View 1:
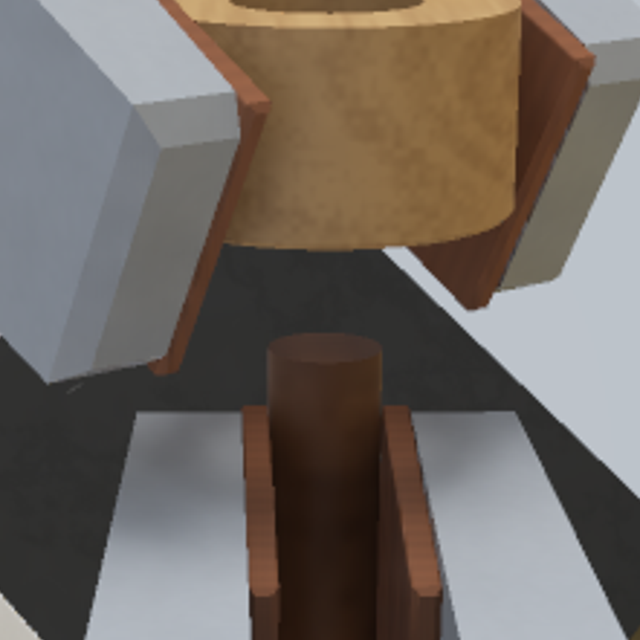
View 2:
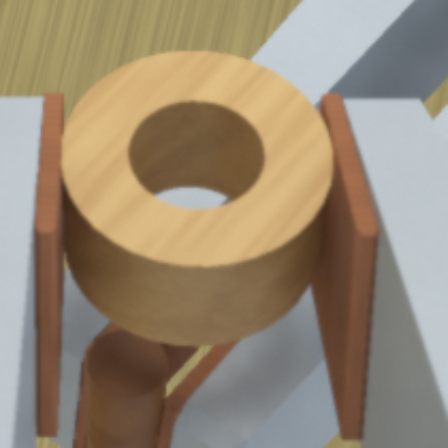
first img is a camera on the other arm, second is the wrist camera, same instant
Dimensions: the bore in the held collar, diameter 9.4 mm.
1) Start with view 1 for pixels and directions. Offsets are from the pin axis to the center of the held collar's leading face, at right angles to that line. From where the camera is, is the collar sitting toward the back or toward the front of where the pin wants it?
front

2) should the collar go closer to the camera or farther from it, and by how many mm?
farther from the camera, 6.8 mm

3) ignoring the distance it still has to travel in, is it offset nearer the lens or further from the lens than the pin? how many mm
nearer the lens, 6.8 mm
